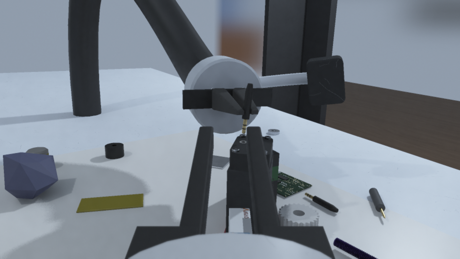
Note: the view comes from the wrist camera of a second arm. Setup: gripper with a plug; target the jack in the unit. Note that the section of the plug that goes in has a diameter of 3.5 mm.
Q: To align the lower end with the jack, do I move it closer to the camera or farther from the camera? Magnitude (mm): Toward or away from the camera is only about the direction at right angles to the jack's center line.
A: Unclear from this view: probably between 3 mm closer and 10 mm farther. I'd look again from closer, or from another side.
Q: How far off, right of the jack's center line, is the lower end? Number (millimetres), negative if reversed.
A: 0
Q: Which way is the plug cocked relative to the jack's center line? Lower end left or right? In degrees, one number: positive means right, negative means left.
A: -6
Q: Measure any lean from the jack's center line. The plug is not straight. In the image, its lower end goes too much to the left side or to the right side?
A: left
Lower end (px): [243, 133]
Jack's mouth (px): [243, 142]
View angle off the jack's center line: 72 degrees
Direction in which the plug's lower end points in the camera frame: [-0.12, 0.96, 0.26]
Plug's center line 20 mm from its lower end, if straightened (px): [244, 112]
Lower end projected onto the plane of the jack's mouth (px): [243, 142]
